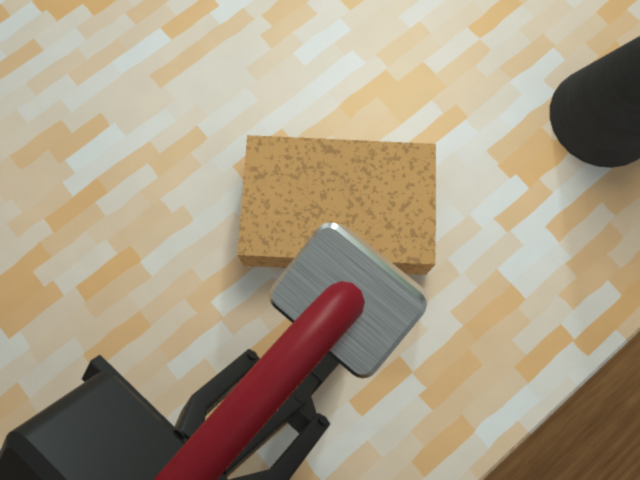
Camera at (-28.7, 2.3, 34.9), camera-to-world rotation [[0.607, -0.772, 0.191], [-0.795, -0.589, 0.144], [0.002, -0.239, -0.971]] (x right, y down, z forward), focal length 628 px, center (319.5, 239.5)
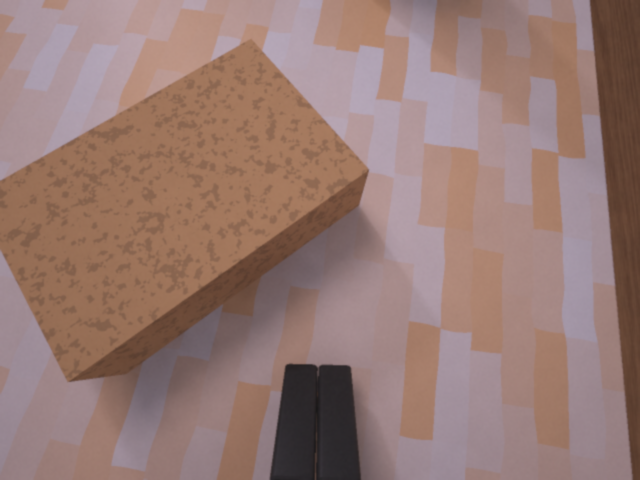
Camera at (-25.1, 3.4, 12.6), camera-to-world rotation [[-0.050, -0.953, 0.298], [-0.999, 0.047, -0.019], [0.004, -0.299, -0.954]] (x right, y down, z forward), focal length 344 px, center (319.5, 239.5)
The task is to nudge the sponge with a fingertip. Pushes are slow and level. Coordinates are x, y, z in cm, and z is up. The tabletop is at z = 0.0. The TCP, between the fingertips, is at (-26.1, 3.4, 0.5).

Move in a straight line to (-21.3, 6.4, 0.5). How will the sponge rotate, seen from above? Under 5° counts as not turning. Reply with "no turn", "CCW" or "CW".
no turn
